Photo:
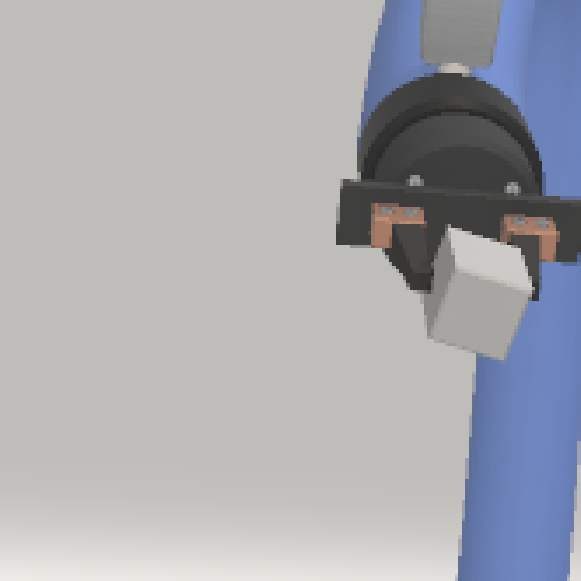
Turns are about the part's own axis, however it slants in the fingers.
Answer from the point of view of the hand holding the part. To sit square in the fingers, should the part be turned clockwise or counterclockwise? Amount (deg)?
clockwise, 14°
